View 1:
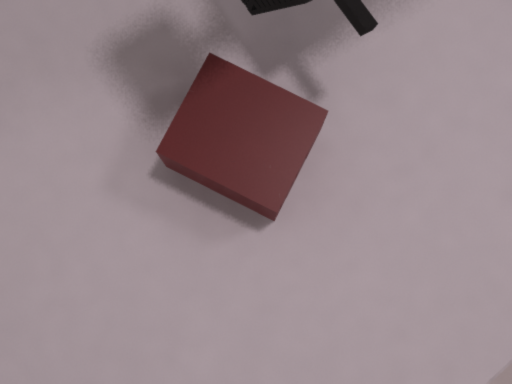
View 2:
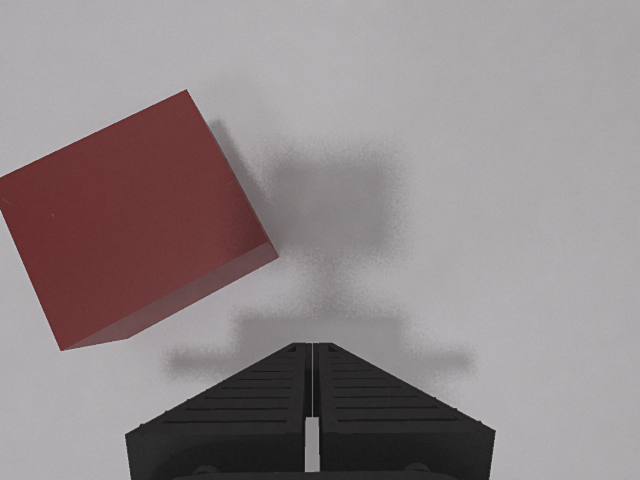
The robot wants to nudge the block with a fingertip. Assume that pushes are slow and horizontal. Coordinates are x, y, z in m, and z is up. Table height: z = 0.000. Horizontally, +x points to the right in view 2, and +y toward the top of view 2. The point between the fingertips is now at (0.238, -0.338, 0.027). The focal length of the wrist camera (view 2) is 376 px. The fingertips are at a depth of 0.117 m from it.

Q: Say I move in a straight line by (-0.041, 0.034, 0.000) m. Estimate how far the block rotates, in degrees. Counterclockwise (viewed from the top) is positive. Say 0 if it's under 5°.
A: 0

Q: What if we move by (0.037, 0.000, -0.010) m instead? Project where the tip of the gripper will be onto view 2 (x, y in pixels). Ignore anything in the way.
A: (420, 360)

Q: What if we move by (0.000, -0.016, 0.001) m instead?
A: (312, 422)

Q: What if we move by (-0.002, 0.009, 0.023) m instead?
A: (305, 341)
